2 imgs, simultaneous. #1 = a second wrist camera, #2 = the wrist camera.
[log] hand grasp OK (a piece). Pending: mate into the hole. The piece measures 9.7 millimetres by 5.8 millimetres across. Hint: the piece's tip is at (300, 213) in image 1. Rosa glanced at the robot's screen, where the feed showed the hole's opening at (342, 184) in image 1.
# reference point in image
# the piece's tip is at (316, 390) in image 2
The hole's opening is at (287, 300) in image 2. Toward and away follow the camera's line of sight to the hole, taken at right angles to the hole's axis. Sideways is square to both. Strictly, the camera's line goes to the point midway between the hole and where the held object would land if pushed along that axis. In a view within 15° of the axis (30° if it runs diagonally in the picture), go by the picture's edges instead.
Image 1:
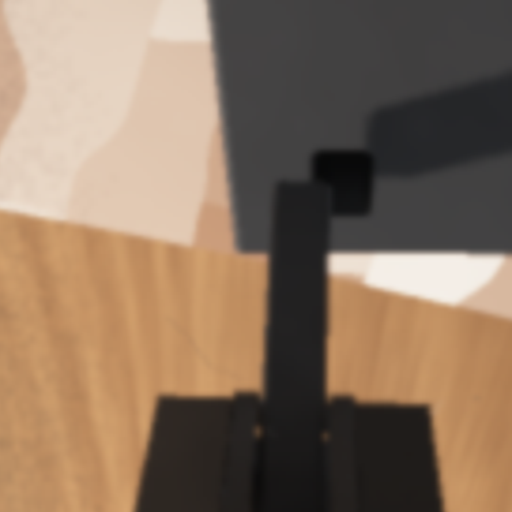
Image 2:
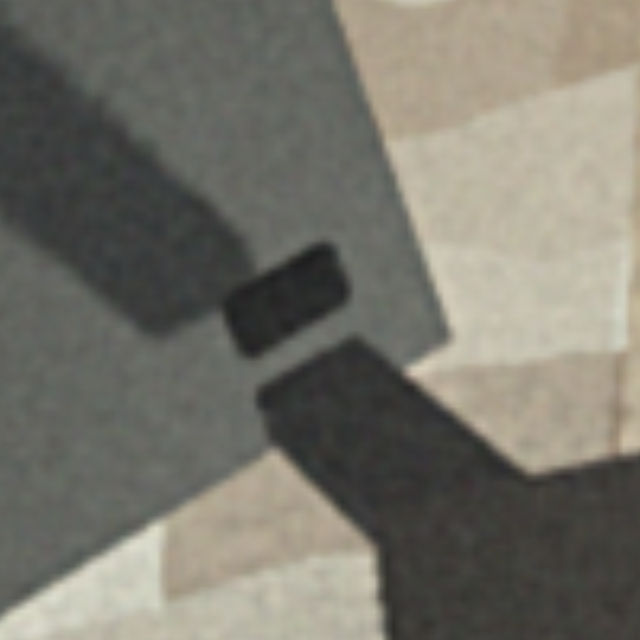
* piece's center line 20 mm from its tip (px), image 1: (294, 374)
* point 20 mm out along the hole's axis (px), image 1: (339, 334)
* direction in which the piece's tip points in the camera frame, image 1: [0.03, -0.89, 0.45]
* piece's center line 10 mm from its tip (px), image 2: (383, 450)
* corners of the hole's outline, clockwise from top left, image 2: (215, 300), (330, 233), (356, 300), (243, 367)
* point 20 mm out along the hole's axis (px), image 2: (418, 415)
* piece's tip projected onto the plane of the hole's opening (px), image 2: (280, 355)
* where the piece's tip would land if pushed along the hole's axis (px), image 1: (302, 169)
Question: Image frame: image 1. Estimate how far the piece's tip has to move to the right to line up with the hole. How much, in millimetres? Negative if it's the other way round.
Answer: 4.2
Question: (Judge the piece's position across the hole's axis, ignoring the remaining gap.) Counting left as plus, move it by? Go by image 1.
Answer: -4.2 mm
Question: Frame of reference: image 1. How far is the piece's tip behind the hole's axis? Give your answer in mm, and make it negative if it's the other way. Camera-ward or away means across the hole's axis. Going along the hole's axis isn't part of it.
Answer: -2.0
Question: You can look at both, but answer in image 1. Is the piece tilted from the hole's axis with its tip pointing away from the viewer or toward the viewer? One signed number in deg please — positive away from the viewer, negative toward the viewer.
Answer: -0.6
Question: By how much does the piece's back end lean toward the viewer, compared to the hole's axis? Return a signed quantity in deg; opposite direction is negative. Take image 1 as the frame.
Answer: -0.6
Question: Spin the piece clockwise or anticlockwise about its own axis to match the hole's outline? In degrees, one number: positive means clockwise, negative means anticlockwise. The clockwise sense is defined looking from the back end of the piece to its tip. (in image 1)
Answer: -3.4
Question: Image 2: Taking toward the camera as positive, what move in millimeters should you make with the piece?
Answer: 3.0 mm
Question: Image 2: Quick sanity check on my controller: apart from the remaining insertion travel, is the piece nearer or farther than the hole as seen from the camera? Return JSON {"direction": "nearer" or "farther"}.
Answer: {"direction": "farther"}
